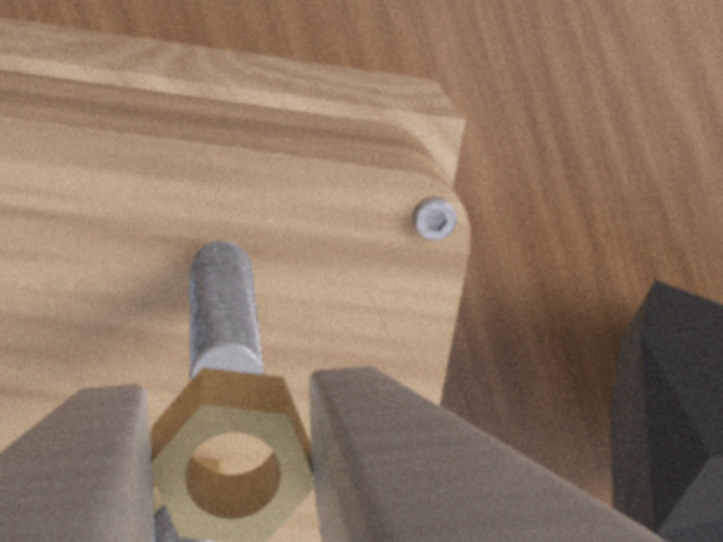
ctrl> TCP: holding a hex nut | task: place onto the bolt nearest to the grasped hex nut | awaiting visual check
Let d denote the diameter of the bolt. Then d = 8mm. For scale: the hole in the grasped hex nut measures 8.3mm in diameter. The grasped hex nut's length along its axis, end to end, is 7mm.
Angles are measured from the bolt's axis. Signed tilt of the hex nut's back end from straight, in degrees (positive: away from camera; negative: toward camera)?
+3°

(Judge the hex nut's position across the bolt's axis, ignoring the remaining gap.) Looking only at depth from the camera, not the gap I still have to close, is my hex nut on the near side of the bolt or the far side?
It's on the near side.
